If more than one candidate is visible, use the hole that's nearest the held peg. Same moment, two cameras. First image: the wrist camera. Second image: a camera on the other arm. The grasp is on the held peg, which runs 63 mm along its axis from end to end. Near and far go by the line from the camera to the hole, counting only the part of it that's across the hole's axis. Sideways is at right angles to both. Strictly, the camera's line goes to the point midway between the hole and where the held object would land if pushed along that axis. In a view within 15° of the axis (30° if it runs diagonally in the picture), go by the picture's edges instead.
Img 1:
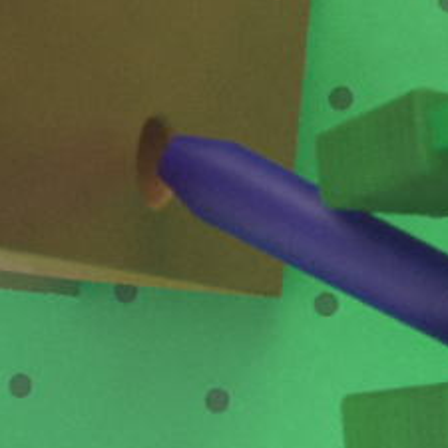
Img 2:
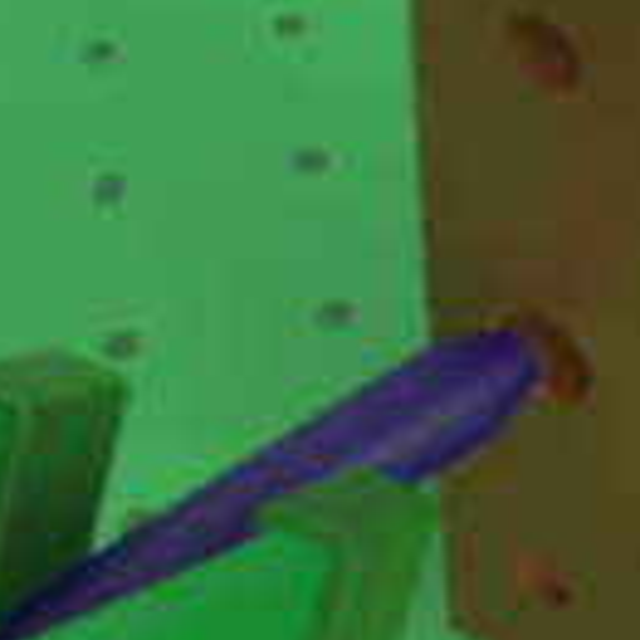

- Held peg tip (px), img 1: (169, 156)
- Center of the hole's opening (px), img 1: (158, 161)
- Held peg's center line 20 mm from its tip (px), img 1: (333, 241)
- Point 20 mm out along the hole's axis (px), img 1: (331, 175)
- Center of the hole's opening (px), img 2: (541, 358)
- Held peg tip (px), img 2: (522, 353)
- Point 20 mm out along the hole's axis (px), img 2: (397, 517)
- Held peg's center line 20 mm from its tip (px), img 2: (317, 481)
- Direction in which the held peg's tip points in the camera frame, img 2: [0.82, -0.51, 0.27]
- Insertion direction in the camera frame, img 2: [0.55, -0.62, 0.57]
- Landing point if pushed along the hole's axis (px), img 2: (542, 331)
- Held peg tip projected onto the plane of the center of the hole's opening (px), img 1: (144, 154)

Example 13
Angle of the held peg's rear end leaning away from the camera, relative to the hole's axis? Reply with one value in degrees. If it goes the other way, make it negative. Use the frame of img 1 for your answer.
6.4

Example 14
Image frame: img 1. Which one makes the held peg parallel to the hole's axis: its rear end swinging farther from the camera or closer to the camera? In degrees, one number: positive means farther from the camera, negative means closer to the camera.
-6.4

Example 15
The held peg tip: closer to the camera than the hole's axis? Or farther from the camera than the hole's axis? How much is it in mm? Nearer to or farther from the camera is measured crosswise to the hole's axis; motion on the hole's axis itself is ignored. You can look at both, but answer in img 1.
3.5 mm closer

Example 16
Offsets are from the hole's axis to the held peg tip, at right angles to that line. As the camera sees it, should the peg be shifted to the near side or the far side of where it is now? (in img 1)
the far side

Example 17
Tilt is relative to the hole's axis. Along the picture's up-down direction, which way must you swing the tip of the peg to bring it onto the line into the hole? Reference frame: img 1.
Downward

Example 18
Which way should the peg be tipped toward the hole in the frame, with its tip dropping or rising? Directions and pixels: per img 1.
dropping
